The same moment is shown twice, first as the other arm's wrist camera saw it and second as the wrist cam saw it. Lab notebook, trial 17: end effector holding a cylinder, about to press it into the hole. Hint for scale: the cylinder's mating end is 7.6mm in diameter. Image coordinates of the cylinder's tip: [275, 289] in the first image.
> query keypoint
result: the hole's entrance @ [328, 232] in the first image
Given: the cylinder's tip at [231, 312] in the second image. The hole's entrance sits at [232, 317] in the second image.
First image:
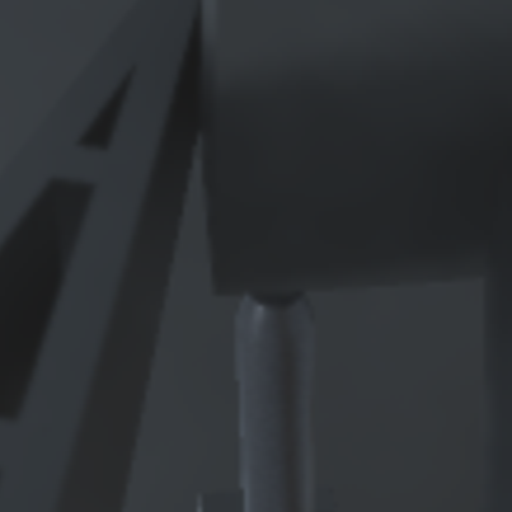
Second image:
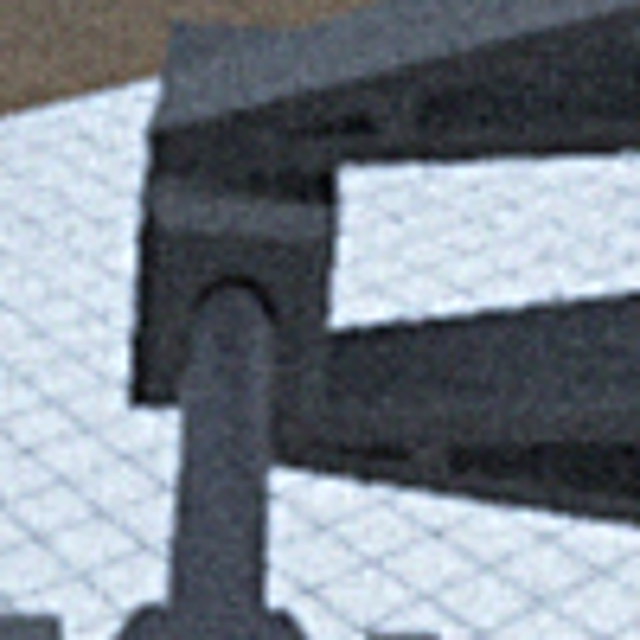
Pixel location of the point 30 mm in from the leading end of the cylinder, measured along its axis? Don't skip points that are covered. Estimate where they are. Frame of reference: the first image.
[277, 468]
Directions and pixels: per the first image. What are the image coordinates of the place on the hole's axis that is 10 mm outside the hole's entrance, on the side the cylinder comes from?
[323, 303]
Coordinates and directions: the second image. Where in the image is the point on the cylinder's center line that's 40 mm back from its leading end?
[216, 589]
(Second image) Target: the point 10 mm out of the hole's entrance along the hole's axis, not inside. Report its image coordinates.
[228, 369]
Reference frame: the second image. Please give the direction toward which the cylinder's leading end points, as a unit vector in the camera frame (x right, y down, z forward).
[0.07, -0.38, 0.92]
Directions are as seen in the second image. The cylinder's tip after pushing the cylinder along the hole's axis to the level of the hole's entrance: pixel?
[233, 274]
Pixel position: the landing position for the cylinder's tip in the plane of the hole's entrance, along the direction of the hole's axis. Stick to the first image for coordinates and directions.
[278, 233]
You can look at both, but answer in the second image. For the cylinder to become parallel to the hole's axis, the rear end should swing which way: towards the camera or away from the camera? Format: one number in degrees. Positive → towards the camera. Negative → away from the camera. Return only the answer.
2
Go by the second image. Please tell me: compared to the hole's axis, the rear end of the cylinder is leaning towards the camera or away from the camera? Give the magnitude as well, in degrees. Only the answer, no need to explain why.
away, 2 degrees
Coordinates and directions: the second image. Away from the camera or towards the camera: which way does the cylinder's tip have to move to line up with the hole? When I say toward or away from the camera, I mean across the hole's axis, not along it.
away
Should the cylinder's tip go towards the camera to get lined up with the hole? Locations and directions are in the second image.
no
